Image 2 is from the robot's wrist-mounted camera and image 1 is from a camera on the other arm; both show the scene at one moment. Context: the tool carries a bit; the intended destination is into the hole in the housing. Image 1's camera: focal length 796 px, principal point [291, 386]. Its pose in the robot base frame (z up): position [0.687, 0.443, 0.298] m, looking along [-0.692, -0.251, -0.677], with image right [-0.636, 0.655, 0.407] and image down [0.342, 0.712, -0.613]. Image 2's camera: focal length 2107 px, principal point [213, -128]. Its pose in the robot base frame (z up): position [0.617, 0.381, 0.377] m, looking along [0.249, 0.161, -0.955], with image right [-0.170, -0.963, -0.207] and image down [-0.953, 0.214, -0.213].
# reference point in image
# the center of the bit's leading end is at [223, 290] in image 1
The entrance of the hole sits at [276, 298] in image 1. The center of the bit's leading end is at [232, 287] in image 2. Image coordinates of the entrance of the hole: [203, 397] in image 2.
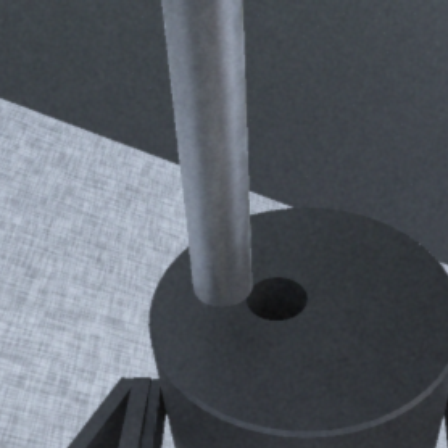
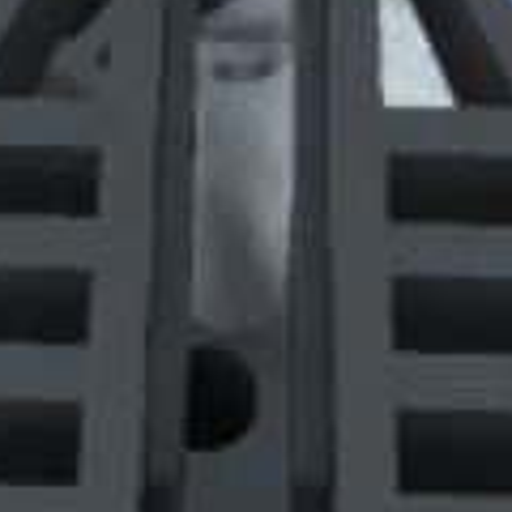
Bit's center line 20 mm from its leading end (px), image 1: [212, 136]

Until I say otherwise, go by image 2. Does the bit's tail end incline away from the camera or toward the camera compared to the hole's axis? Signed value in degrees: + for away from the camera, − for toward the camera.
-2

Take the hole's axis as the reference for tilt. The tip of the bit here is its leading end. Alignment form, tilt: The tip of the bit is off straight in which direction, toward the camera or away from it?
The tip is off straight by 2° away from the camera.
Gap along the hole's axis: 4 mm
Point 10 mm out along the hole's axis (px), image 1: [274, 234]
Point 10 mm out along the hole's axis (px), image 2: [201, 338]
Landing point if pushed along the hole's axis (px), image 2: [232, 309]

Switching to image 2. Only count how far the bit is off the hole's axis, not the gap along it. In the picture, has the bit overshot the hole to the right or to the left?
It has overshot to the right.

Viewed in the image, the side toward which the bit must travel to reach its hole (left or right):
Left

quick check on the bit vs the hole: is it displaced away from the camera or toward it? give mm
away from the camera, 6 mm

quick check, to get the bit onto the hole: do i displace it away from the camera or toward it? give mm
toward the camera, 6 mm
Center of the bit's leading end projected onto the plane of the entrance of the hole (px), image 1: [225, 312]
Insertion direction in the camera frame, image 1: [0.01, 0.62, 0.78]
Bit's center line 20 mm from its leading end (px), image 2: [236, 157]
